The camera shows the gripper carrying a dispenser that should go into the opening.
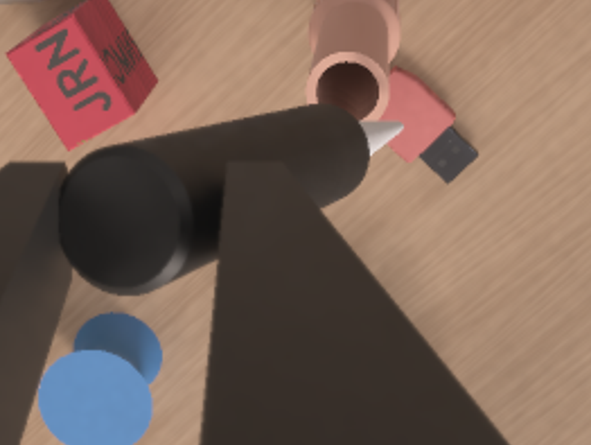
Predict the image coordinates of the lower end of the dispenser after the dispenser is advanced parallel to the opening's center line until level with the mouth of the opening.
(398, 119)

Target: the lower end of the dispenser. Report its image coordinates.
(398, 126)

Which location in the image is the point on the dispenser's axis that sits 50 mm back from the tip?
(323, 152)

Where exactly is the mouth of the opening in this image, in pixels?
(347, 92)

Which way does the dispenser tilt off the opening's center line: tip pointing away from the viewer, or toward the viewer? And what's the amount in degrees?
Away, 11°

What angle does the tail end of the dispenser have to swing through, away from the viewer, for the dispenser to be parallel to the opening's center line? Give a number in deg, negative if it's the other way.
11

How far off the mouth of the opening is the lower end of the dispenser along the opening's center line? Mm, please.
Unclear when looking along the axis: probably 0 to 15 mm. A look from the side would settle it.

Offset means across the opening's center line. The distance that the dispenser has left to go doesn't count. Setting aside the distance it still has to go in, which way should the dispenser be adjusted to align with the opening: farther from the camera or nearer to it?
Nearer

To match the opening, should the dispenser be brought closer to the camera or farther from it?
Closer

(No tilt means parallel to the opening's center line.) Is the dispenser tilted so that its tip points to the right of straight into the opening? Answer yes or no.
yes

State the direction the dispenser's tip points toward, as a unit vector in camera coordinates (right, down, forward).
[0.32, -0.06, 0.94]

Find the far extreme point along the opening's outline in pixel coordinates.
(346, 122)

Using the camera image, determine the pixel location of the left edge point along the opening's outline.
(315, 91)

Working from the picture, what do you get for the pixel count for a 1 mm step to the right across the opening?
5.2

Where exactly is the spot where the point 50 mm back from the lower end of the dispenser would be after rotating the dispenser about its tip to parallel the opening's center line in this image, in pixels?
(402, 219)

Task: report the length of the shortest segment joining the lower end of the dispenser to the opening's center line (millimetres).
11 mm
